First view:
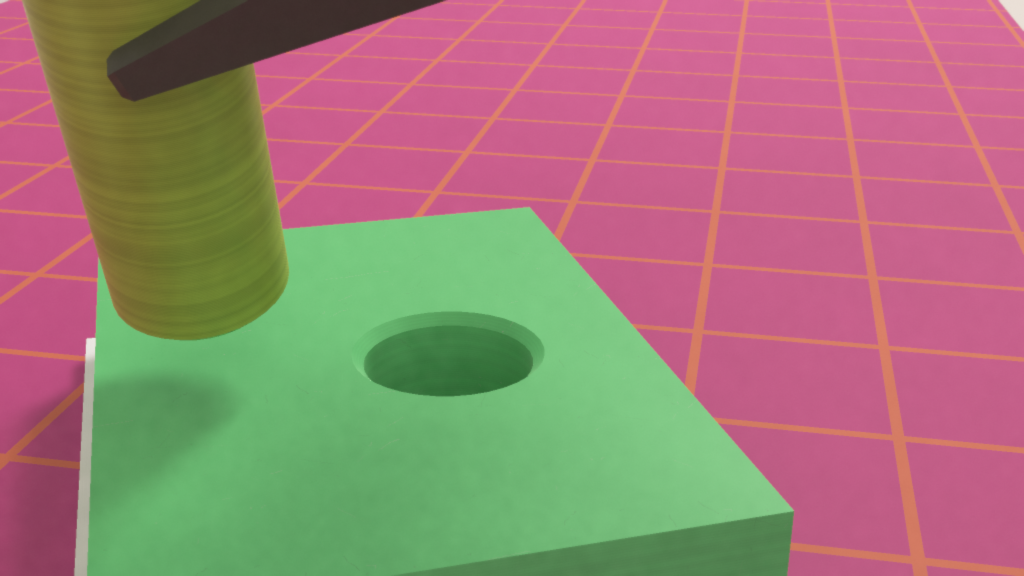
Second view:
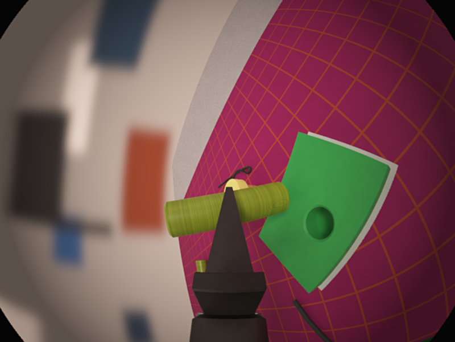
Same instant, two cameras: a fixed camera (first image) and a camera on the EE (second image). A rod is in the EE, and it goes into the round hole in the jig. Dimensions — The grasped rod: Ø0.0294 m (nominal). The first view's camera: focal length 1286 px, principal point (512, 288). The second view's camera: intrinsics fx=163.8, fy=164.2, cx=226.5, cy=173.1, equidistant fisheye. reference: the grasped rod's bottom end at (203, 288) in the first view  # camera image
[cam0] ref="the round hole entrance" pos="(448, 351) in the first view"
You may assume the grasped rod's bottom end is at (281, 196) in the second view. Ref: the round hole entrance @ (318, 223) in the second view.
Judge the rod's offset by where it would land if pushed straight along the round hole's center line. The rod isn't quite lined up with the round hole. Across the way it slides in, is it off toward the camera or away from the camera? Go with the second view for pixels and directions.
away
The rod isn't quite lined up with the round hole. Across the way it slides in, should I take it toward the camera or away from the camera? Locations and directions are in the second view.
toward
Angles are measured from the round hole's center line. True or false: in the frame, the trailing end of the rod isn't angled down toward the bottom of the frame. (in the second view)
False
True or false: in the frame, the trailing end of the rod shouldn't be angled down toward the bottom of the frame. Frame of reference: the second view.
True
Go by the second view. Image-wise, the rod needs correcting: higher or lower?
Lower
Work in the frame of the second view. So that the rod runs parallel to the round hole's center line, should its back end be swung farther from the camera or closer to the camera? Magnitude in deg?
Closer, 15°
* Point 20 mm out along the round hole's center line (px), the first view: (446, 245)
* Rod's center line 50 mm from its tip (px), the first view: (141, 25)
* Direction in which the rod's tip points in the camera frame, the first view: [0.02, 0.75, 0.66]
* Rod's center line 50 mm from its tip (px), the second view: (232, 208)
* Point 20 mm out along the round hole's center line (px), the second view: (305, 227)
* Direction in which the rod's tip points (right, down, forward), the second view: [0.95, -0.14, 0.27]
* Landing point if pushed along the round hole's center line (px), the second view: (290, 196)
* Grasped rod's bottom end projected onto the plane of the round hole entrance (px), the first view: (210, 364)
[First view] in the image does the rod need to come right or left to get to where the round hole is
right
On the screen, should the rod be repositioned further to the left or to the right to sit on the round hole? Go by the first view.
It should be repositioned further to the right.
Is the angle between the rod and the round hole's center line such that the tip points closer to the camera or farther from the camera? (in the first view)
Farther
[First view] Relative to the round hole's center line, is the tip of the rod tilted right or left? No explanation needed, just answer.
Right
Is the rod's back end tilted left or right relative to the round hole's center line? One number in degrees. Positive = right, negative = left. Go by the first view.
-4
